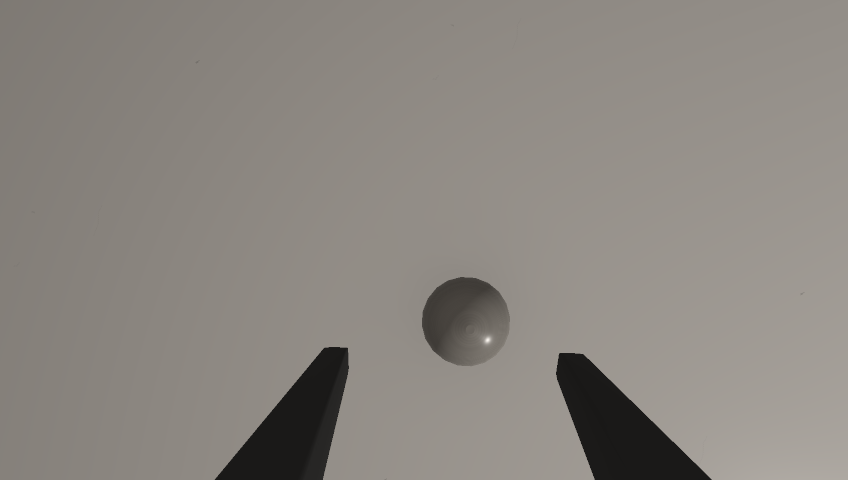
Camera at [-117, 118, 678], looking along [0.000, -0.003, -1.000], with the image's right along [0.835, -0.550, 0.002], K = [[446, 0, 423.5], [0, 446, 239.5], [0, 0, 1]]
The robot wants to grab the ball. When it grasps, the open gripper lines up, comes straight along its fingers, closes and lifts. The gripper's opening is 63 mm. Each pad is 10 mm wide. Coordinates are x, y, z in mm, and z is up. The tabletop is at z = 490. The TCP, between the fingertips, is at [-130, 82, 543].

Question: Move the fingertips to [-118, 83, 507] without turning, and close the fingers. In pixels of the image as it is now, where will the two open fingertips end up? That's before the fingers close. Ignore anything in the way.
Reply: [389, 313] and [554, 318]

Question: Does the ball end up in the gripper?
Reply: Yes

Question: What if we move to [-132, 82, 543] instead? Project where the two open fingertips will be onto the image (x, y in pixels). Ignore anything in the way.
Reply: [342, 362] and [551, 367]

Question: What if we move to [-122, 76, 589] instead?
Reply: [360, 421] and [676, 429]

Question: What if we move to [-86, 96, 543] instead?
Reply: [445, 238] and [653, 243]

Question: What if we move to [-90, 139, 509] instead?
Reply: [370, 148] and [536, 153]
